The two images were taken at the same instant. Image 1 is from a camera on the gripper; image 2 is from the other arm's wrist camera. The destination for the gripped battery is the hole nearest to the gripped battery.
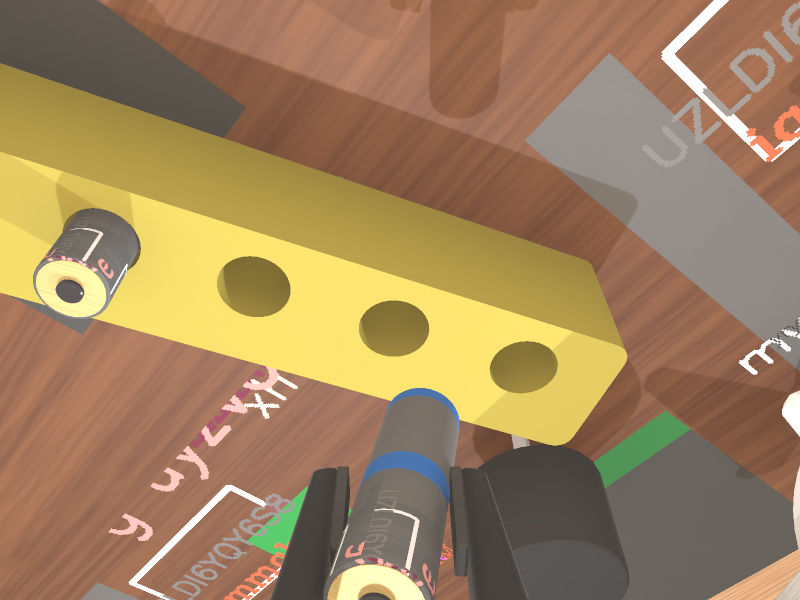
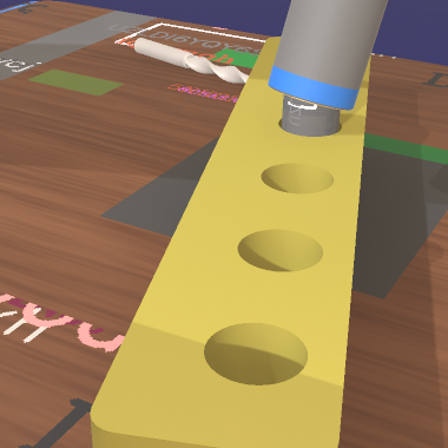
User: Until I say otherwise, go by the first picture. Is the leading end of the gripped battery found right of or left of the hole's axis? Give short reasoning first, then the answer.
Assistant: Tip at (422, 421), hole at (394, 329)
Gap along the axis ≈ 31.1 mm
Pushed straight in, it lands at (418, 323)
Its miss has a component of 25.0 px right
Scale that way ≈ 4.45 px/mm
Offset = 25.0 / 4.45 = 5.6 mm
Answer: right
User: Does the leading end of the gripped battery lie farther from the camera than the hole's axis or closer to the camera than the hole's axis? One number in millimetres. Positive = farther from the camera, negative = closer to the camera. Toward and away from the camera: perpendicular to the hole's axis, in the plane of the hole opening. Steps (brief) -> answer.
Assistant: The first picture: tip at (422, 421), hole at (394, 329)
The second picture: tip at (309, 98), hole at (280, 249)
Let g be the gap along the axis, d the offset away from the first picture's camera, and s the offset to the right in the first picture
s ≈ 5.6 mm
In the first picture it looks 17.4 mm out along the axis: 0.6 g + 0.8 d - 0.02 s = 17.4
In the second picture it looks 24.6 mm out along the axis: 0.87 g - 0.14 d - 0.47 s = 24.6
Solving: g = 31.1 mm, d = -1.4 mm
Answer: -1.4
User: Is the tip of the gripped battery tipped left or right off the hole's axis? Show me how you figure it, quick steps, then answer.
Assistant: Tip at (422, 421)
30 mm back along its center line: (399, 514)
If it were straight, that would be at (426, 555)
The difference has a component of 27.2 px left
At about 6.46 px/mm, that's 27.2 / 6.46 = 4.2 mm
Its tail end leans asin(4.2 / 30) = 8° that way, so its tip points right
Answer: right
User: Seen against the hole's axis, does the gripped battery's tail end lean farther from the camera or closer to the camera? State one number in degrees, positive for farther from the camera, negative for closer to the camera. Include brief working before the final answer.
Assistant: If it were straight, the gripped battery would be seen about 44° from end-on
It's seen about 29° from end-on
Its tail end leans 44 - 29 = 15° closer to the camera, so its tip points farther from the camera
Answer: -15
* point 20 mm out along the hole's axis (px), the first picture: (393, 388)
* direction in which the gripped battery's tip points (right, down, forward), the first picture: [0.15, -0.33, 0.93]
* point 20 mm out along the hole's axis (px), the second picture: (287, 149)
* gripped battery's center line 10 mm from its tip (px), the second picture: (328, 35)
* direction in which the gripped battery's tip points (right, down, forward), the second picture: [-0.26, 0.91, 0.33]
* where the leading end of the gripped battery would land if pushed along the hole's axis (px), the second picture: (296, 264)
